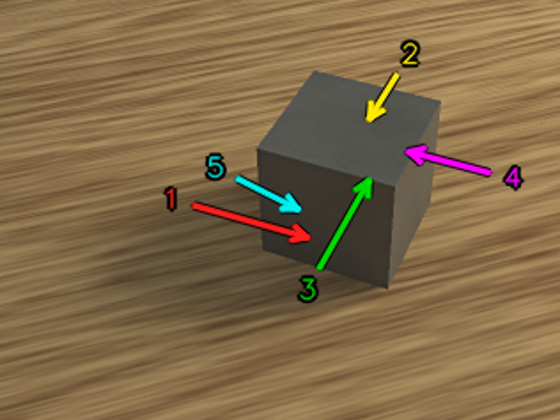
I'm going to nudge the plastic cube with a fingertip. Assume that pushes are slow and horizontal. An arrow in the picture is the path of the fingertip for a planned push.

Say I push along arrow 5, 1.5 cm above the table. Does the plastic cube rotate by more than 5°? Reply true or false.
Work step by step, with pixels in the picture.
The push goes from [238, 179] to [297, 208].
In the picture, it goes mostly right.
The center of mass is at [349, 177]. Projected to the push's height, it's at [349, 197].
The push's line passes below the center of mass.
Pushing right, below the center of mass, turns it counterclockwise.
Answer: true
